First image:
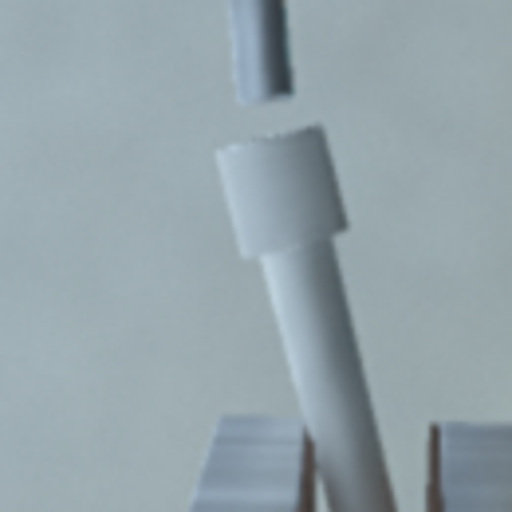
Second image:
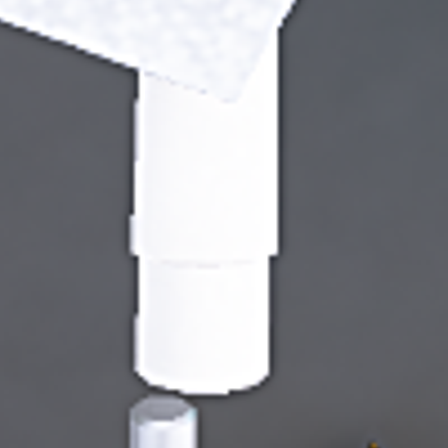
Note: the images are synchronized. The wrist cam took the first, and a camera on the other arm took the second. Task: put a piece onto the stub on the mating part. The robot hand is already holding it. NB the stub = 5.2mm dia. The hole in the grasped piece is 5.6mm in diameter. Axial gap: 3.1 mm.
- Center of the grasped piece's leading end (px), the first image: (269, 137)
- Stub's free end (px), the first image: (266, 102)
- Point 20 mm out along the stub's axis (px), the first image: (288, 328)
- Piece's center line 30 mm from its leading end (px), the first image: (350, 460)
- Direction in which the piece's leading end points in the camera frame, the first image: [-0.25, -0.97, 0.07]
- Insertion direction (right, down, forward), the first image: [-0.10, -0.99, 0.11]
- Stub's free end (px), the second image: (162, 408)
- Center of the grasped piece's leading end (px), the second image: (201, 372)
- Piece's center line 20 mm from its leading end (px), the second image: (206, 121)
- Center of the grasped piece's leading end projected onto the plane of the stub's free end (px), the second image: (201, 407)
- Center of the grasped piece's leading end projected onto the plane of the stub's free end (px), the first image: (266, 104)

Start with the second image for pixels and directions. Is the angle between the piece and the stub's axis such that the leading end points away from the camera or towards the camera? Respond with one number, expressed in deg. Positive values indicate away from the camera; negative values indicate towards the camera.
-9

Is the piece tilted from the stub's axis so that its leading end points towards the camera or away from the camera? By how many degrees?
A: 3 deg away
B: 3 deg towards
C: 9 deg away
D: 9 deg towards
D

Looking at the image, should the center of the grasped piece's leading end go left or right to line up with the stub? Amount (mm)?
Left, 3.1 mm
